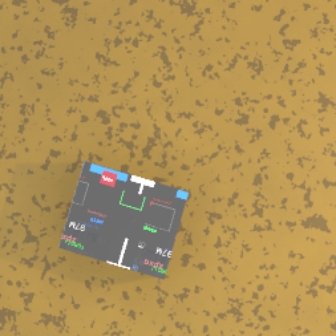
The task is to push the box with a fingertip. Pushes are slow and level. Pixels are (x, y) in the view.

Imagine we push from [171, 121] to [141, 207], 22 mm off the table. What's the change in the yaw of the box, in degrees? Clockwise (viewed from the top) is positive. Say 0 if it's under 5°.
12

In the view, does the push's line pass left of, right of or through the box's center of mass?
Right of it

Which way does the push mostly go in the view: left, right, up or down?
down
